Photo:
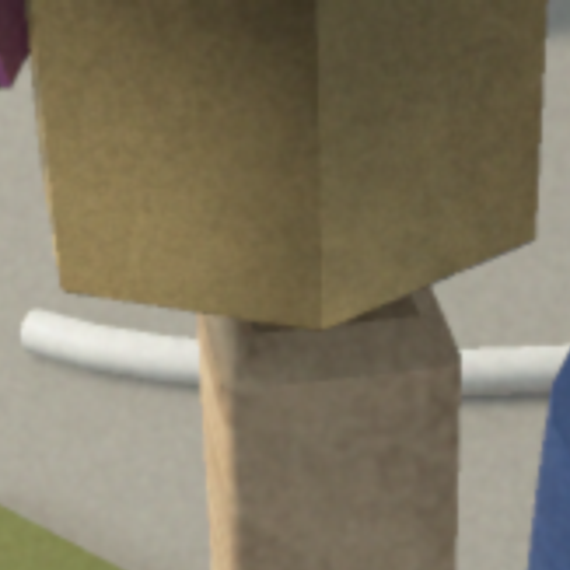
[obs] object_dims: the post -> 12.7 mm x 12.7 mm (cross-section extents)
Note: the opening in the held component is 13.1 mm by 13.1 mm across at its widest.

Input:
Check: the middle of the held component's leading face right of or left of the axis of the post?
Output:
Left

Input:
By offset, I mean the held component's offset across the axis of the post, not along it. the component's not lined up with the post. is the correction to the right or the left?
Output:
to the right

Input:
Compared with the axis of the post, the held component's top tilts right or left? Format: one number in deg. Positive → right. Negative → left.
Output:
0

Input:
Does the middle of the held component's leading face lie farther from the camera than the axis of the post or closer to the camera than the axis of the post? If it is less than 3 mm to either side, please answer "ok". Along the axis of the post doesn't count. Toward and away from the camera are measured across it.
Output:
ok
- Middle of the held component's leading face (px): [279, 210]
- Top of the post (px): [323, 285]
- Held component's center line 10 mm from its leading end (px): [273, 16]
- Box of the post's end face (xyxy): [213, 231, 440, 344]
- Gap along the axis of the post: 4.3 mm
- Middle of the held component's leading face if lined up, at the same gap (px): [322, 209]
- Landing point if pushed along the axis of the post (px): [281, 286]
